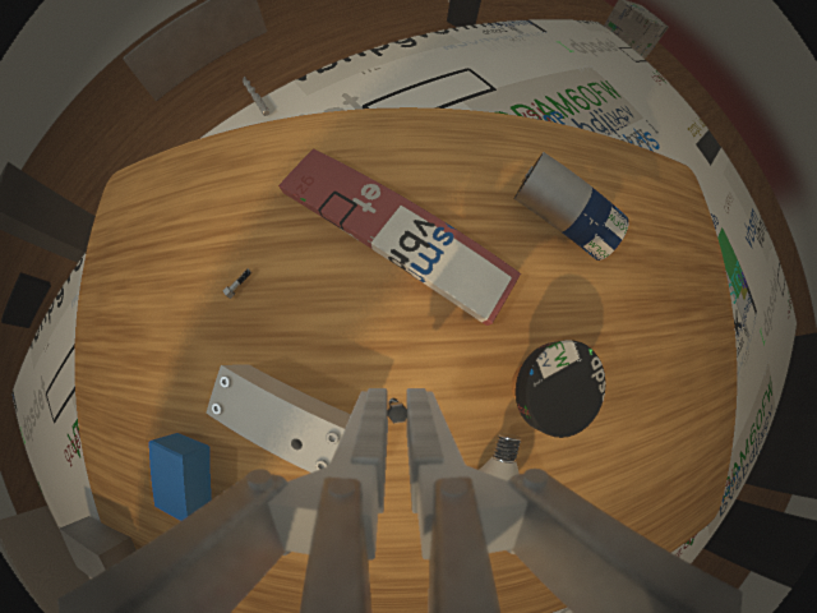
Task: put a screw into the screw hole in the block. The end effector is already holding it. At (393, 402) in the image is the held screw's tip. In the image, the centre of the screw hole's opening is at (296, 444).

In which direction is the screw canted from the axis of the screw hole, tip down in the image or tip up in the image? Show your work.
Tip at (393, 402)
10 mm back along its center line: (395, 408)
If it were straight, that would be at (393, 406)
The difference has a component of 1.2 px down in the image
At about 2.78 px/mm, that's 1.2 / 2.78 = 0.4 mm
Its back end leans asin(0.4 / 10) = 2° that way, so its tip points up in the image
=> up
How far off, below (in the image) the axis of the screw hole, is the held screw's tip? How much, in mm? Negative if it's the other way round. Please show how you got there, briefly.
Tip at (393, 402), screw hole at (296, 444)
Gap along the axis ≈ 2.4 mm
Pushed straight in, it lands at (393, 401)
Its miss has a component of 47.7 px up in the image
Scale that way ≈ 2.4 px/mm
Offset = 47.7 / 2.4 = 19.9 mm
=> -19.9
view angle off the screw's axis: 12°
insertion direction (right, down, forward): [-0.04, 0.17, 0.98]
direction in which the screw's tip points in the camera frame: [-0.13, 0.13, 0.98]
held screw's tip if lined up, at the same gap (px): (294, 445)
